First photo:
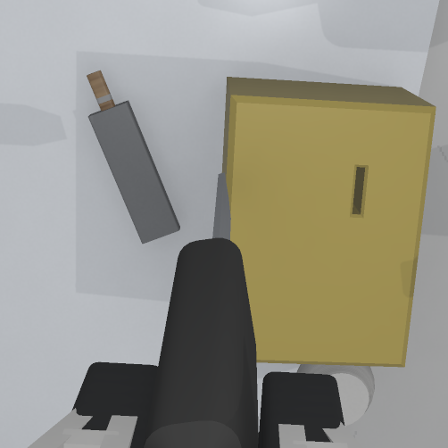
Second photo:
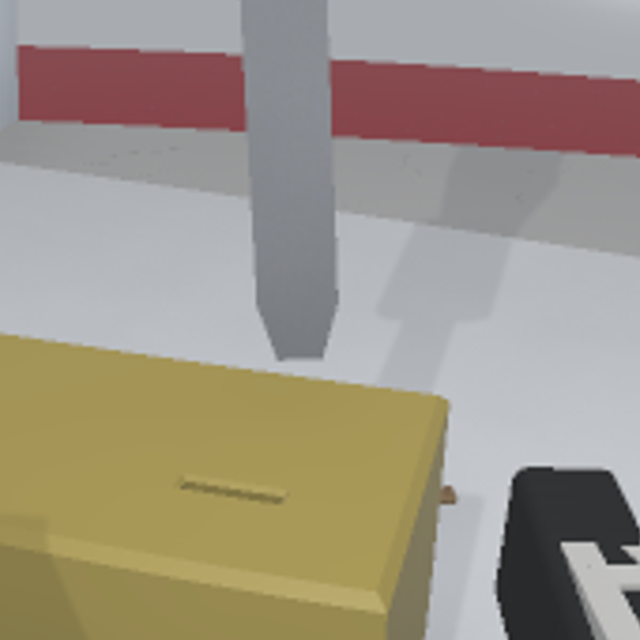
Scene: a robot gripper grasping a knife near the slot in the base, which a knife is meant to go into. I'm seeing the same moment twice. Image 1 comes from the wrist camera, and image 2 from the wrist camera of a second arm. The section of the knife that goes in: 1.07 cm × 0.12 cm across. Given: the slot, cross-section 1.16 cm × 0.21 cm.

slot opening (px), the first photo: [359, 191]
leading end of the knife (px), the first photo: [225, 185]
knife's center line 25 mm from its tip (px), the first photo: [223, 223]
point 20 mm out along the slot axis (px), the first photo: [374, 213]
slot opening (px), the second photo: [231, 488]
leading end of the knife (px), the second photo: [300, 359]
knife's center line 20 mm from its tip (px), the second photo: [293, 215]
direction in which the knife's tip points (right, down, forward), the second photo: [0.04, 0.95, 0.31]
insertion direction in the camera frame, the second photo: [-0.04, 0.93, 0.37]
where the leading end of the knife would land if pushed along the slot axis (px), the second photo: [299, 370]
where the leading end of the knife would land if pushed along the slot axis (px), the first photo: [225, 183]
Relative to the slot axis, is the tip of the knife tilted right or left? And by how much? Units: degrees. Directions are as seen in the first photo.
2 deg right
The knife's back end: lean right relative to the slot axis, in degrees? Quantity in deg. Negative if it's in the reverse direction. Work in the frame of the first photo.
-2
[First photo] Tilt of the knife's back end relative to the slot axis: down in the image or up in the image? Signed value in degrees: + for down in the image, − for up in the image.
5
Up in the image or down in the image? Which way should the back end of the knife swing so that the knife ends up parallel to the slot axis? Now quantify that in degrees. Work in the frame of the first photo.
5 deg up
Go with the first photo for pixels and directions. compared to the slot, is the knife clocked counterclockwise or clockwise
counterclockwise
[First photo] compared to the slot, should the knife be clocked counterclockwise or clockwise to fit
clockwise
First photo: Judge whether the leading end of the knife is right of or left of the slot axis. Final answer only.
left
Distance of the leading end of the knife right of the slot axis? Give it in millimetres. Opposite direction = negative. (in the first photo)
-32
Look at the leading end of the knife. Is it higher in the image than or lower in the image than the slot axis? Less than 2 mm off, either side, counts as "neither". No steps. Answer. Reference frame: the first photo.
higher
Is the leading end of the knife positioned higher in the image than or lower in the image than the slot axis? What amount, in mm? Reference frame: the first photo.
2 mm higher
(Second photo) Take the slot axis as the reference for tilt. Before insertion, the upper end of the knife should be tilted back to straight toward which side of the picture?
Right
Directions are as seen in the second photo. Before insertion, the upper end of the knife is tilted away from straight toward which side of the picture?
Left
